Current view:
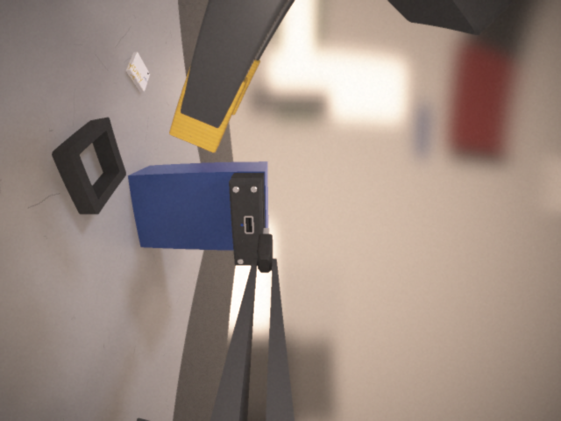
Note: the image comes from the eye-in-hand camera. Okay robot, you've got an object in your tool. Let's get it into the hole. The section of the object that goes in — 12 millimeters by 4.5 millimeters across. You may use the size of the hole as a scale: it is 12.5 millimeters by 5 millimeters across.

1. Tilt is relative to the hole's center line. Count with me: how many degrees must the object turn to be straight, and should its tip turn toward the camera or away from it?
8.0 degrees, away from the camera.
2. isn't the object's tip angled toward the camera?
yes
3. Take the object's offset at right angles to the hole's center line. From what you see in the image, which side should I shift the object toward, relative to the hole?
The left
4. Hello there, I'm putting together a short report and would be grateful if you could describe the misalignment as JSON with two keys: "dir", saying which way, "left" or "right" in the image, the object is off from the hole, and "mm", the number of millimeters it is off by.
{"dir": "right", "mm": 14.6}
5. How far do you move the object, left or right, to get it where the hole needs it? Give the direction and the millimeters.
14.6 mm left
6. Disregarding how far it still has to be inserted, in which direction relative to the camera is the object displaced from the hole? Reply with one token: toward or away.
away
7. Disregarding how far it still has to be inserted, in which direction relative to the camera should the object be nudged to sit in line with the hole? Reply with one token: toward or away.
toward
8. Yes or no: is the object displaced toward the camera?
No
